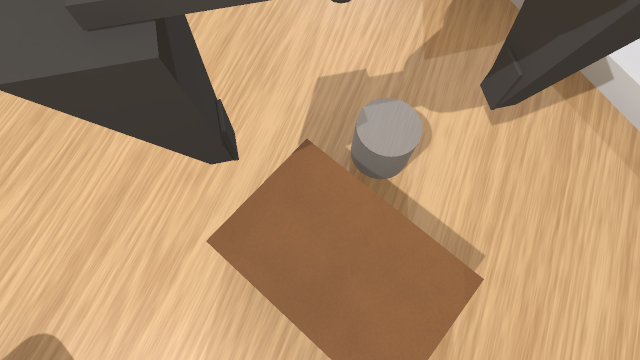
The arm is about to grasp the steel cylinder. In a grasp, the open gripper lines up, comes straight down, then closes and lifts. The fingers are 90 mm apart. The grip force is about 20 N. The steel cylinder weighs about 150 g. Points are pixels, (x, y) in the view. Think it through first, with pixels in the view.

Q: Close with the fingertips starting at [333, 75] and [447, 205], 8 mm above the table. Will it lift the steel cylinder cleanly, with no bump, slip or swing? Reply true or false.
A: Way in: clear.
The fingers overlap it by 20 mm from their tips.
Width at the pads: 29 mm
Once gripped, the pads press on it head-on.
Weight: about 150 g
Center of mass: [383, 140], 5 mm horizontally from the middle of where it's gripped
The pads can hold that.
Answer: true
